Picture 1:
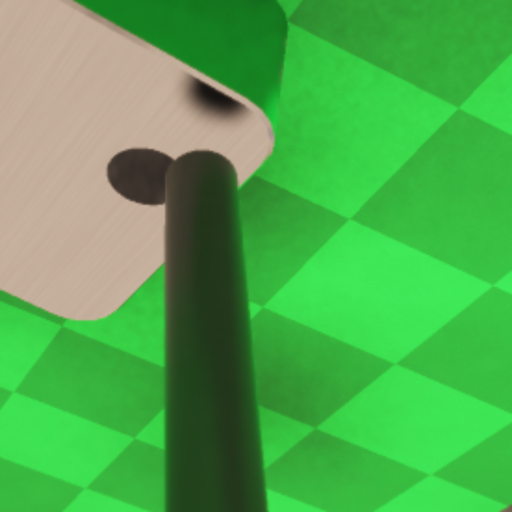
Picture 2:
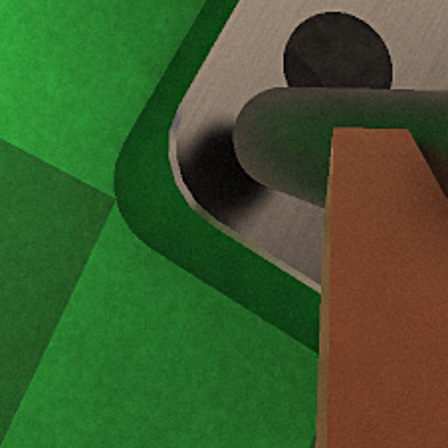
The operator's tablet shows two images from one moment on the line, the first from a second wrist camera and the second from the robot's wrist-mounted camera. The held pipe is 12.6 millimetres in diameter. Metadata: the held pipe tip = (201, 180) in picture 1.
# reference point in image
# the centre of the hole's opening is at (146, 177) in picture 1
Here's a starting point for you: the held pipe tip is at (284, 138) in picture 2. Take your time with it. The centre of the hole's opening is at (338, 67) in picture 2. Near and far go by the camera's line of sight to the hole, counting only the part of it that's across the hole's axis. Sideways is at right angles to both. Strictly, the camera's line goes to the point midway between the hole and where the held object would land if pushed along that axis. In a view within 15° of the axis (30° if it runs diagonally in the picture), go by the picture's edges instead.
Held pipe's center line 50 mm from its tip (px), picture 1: (210, 388)
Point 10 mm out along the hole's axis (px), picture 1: (137, 216)
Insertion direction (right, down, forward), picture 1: [0.14, -0.74, 0.66]
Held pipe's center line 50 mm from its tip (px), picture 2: (384, 158)
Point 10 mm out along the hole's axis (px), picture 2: (366, 51)
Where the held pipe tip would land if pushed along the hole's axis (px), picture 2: (257, 151)
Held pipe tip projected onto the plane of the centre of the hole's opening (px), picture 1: (208, 138)

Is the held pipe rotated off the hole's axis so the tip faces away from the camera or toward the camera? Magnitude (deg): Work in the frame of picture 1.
Away, 12.7°

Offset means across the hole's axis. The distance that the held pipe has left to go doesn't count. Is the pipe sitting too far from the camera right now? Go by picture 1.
No

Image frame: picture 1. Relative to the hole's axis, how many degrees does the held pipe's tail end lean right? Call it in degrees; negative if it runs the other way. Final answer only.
+6.8

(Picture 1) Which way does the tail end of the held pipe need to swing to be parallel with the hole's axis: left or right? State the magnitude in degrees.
Left, 6.8°

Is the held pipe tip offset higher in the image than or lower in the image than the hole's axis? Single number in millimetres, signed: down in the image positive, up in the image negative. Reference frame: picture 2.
+4.7
